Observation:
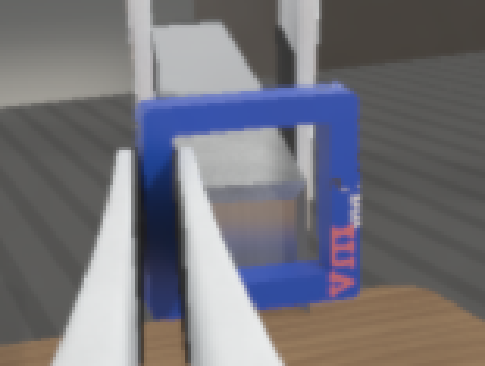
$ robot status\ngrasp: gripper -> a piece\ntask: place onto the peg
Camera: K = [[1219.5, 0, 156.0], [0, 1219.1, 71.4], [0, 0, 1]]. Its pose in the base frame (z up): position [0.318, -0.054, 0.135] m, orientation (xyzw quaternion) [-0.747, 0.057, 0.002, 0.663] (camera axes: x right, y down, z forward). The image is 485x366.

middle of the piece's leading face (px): [243, 194]
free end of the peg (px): [240, 256]
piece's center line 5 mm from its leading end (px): [253, 205]
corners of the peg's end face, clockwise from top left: [181, 205], [295, 199], [297, 306], [186, 313]
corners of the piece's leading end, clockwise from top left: [133, 100], [343, 82], [346, 282], [143, 306]
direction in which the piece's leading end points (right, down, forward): [-0.19, -0.19, 0.96]
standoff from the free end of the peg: 4.5 mm
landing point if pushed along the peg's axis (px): [239, 185]
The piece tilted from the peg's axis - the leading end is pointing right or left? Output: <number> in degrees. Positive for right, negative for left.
-8
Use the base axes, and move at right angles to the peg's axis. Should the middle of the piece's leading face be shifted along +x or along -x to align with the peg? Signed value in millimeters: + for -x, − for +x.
0.6
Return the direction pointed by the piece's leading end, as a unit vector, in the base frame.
[-0.10, 0.99, 0.09]
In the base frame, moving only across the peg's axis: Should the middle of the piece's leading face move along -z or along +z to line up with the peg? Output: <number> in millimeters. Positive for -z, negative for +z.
10.6
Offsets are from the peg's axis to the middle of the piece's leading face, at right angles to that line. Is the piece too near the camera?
Yes
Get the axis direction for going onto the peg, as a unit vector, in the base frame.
[0.05, 1.00, 0.08]
